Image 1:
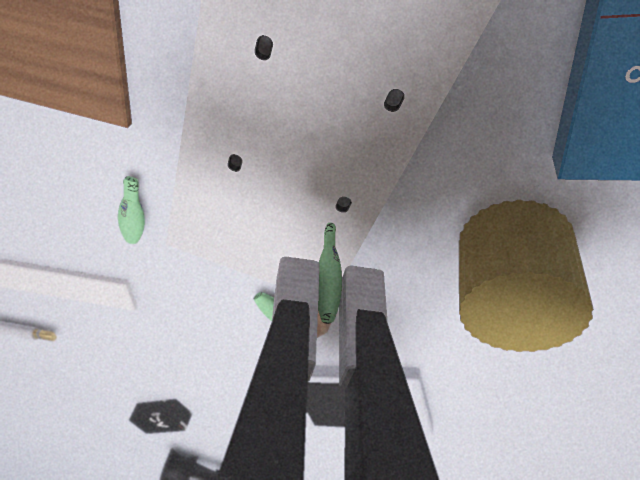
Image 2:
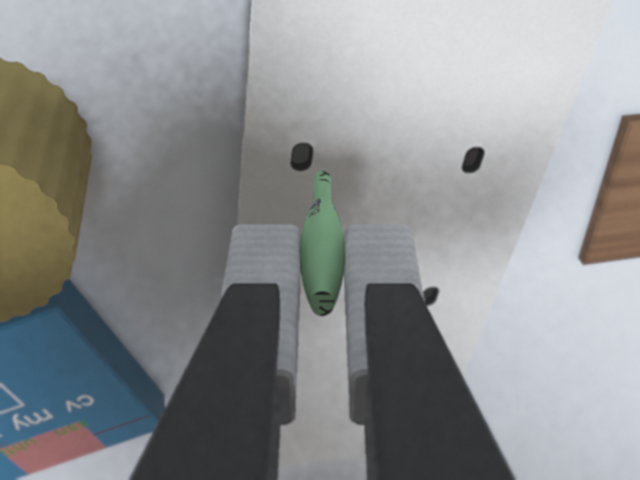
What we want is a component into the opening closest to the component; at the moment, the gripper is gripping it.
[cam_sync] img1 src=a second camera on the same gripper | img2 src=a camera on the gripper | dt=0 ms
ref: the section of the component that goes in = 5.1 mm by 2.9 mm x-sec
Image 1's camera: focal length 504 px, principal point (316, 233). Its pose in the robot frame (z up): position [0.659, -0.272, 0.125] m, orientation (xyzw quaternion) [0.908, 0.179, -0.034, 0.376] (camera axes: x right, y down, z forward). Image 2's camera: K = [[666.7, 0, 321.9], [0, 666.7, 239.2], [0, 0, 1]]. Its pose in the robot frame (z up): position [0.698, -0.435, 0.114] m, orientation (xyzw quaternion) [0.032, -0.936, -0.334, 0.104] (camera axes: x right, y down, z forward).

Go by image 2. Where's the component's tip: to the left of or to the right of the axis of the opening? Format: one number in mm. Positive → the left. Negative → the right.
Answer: -2
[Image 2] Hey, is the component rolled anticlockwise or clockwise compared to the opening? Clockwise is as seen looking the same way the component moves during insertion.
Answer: anticlockwise
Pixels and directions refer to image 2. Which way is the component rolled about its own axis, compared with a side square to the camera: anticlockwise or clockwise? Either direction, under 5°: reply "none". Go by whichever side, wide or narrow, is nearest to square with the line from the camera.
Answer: none
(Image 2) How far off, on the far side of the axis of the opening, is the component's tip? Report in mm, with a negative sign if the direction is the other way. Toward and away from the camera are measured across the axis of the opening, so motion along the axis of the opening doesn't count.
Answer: -1
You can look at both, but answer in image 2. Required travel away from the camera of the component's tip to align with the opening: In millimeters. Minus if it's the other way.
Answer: +1
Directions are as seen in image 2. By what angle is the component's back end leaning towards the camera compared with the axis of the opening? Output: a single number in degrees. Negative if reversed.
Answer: +4
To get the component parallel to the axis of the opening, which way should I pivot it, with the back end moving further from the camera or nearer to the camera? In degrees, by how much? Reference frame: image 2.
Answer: 4° further
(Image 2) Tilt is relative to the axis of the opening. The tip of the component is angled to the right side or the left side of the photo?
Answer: It is angled to the right side.
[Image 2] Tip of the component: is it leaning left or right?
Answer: Right.
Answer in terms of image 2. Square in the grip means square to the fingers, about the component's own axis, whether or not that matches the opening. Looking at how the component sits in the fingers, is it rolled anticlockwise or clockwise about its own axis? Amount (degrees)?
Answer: 0°
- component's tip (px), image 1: (329, 227)
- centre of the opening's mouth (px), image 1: (343, 204)
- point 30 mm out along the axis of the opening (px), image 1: (325, 277)
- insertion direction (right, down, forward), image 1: [0.20, -0.67, 0.71]
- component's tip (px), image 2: (322, 180)
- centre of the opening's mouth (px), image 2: (301, 157)
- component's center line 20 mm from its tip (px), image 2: (322, 252)
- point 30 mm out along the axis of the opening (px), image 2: (331, 262)
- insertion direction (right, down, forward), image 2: [-0.17, -0.63, 0.76]
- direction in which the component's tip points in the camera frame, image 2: [0.00, -0.62, 0.79]
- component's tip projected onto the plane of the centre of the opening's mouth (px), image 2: (313, 150)
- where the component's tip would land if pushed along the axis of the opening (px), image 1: (335, 205)
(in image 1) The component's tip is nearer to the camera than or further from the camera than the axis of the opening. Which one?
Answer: further
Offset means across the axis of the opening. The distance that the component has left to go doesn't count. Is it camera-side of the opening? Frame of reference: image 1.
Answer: No.
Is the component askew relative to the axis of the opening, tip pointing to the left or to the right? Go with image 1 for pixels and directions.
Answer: left
